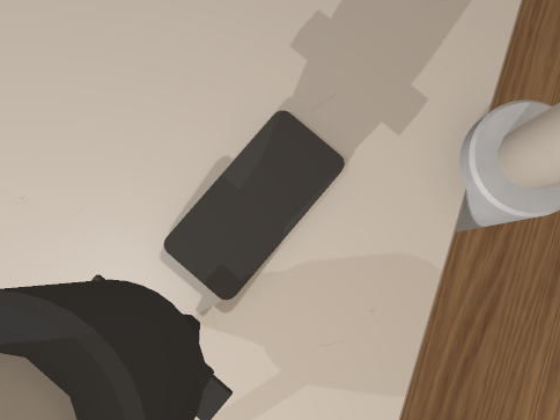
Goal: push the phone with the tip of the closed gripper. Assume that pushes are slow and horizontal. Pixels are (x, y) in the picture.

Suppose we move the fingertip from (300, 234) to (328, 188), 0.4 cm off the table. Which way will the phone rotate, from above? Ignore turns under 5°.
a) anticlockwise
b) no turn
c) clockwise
b
